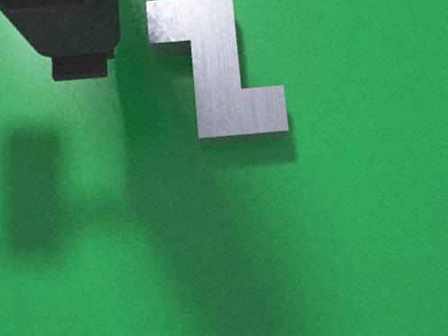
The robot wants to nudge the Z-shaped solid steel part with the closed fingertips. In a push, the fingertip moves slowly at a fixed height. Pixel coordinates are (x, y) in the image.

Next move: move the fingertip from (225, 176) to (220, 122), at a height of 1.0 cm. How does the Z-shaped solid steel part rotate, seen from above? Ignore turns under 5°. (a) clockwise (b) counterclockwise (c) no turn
c
